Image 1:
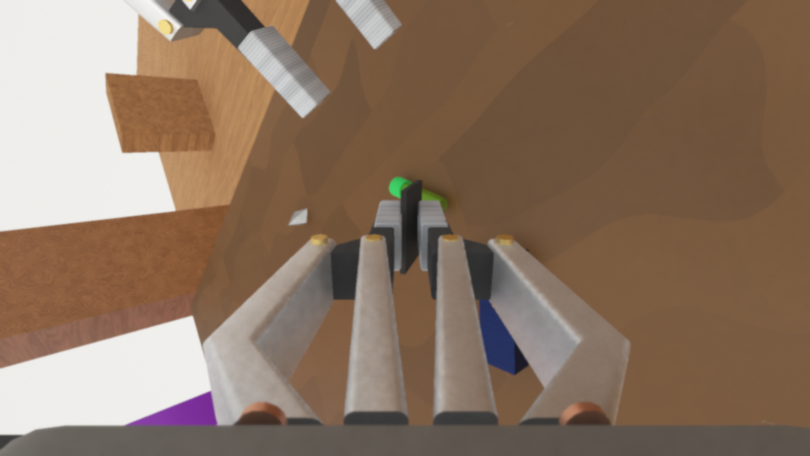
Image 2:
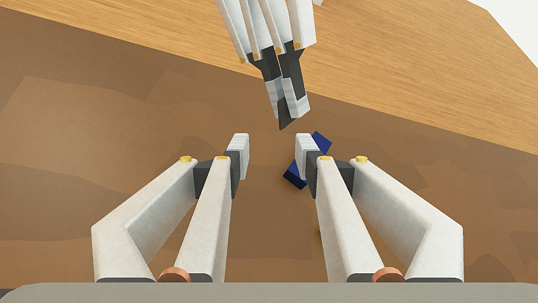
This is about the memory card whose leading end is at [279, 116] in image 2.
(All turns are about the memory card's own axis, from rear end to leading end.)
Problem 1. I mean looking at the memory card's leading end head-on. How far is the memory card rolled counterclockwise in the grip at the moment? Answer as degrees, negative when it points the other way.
-16
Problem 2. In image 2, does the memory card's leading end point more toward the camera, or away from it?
toward
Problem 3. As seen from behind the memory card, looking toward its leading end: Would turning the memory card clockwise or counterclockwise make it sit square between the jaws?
clockwise
